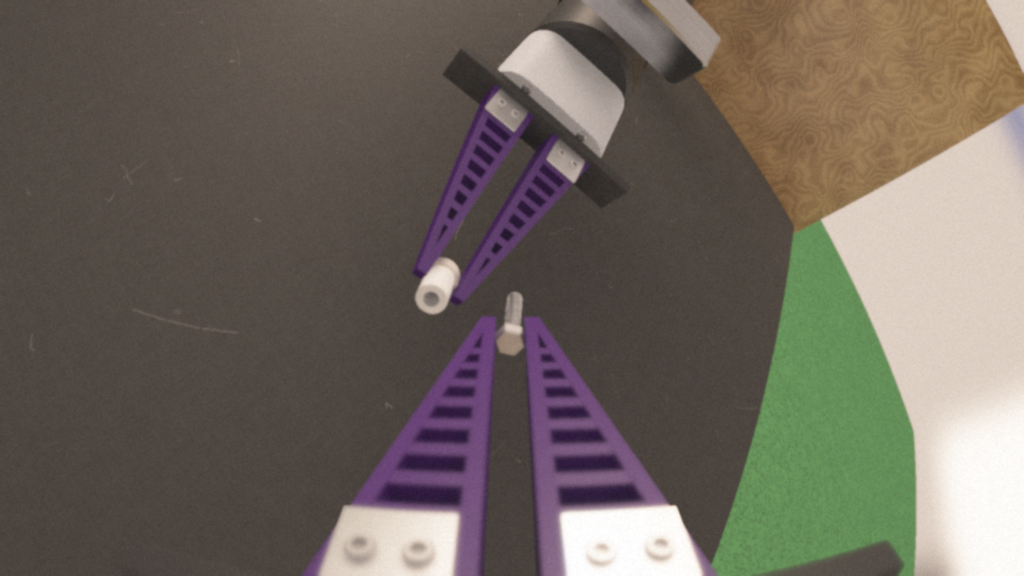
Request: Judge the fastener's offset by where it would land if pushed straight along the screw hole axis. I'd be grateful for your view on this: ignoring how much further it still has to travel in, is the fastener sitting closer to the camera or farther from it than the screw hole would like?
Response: closer

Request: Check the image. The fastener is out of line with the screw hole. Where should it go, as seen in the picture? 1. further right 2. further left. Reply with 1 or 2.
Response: 2

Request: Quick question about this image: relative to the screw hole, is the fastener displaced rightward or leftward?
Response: It's displaced rightward.

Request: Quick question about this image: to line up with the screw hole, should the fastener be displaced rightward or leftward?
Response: It should be displaced leftward.

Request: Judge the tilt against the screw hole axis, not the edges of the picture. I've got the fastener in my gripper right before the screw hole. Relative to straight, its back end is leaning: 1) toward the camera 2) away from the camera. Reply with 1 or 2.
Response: 2

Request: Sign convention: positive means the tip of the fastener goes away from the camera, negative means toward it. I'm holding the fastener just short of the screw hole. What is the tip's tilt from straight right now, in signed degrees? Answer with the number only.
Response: -3
